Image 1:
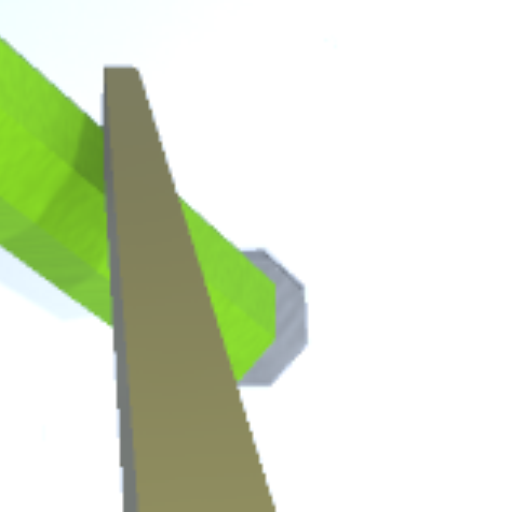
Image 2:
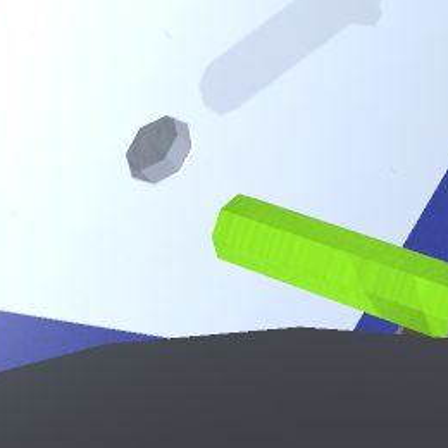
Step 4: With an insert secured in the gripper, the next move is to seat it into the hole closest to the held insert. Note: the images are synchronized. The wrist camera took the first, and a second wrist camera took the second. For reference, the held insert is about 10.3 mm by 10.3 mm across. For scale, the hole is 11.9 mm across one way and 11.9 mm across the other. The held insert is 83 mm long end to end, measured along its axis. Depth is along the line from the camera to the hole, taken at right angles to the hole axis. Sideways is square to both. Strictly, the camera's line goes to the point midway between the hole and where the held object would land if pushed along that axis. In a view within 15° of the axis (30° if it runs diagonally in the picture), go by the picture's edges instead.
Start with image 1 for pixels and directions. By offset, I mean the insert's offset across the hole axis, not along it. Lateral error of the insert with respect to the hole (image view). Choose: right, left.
Right
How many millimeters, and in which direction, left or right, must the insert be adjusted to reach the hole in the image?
0.7 mm, left
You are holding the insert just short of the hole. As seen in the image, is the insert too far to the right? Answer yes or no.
Yes
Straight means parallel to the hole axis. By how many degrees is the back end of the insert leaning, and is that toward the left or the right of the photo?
14°, toward the left.
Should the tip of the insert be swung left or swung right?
It should be swung left.
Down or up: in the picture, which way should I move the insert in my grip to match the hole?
up
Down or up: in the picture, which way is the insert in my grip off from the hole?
down
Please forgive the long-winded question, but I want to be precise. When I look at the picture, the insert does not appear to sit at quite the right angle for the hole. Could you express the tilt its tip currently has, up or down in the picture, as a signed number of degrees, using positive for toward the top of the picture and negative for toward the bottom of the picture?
-8°
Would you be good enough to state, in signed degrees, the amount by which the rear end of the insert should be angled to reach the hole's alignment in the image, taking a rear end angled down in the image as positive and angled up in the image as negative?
+8°
